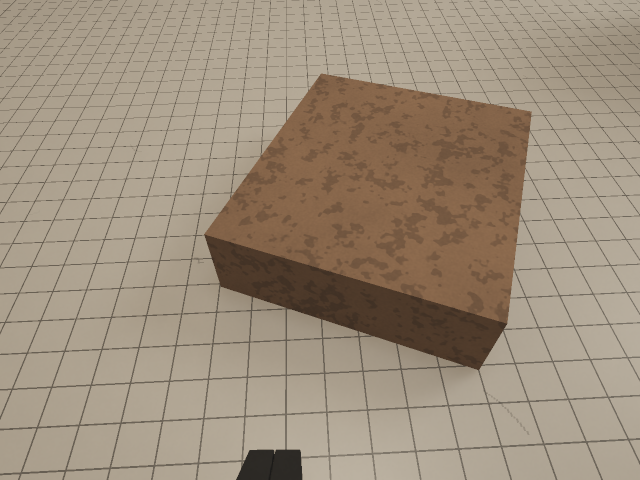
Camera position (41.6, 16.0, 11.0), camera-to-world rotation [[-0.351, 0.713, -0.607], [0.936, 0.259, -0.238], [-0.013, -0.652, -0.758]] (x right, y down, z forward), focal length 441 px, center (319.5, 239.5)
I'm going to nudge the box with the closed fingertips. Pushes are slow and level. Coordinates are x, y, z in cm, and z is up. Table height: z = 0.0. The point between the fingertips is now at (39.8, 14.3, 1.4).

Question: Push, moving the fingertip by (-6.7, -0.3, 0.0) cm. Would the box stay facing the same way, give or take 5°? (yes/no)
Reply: yes

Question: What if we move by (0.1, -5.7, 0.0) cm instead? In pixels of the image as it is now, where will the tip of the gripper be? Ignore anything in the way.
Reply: (44, 378)
